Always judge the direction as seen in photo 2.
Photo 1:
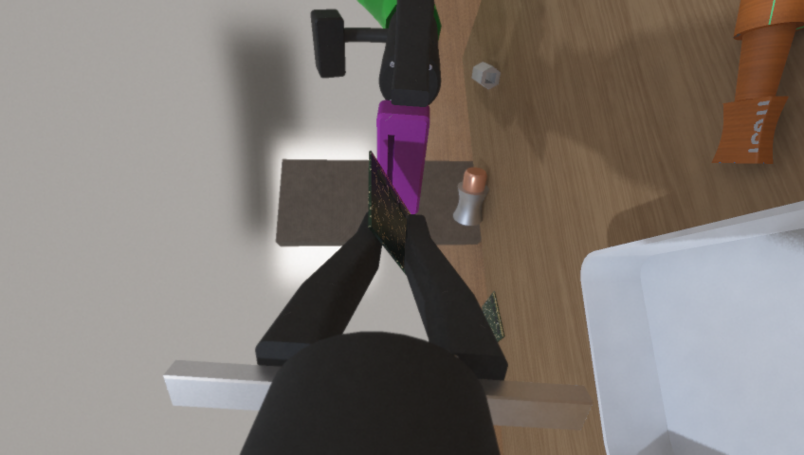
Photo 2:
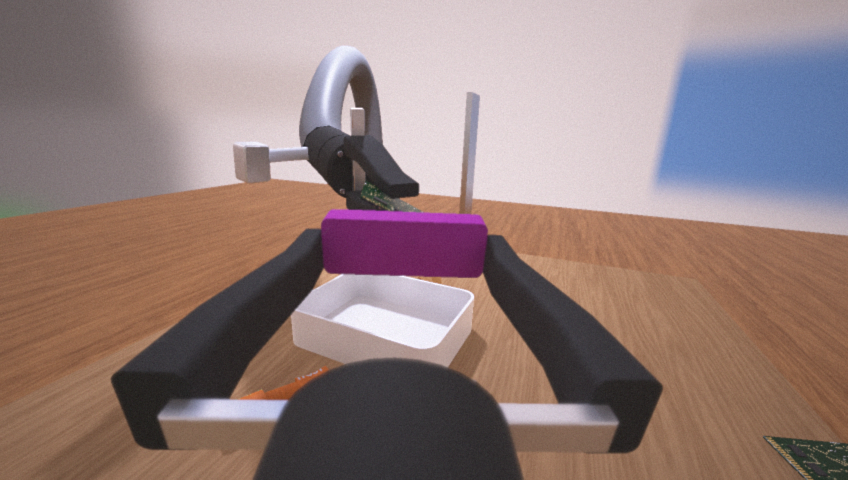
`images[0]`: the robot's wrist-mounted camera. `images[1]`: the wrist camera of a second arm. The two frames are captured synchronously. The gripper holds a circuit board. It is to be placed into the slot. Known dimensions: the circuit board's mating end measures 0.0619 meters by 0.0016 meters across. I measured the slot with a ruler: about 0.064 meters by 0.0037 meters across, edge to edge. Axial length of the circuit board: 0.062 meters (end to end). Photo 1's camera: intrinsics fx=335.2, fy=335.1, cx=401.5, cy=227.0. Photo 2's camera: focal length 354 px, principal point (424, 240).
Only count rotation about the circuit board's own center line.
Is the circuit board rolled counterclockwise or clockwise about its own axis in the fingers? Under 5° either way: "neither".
clockwise

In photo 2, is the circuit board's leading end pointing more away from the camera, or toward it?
toward

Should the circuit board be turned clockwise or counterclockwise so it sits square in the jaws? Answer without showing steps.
counterclockwise
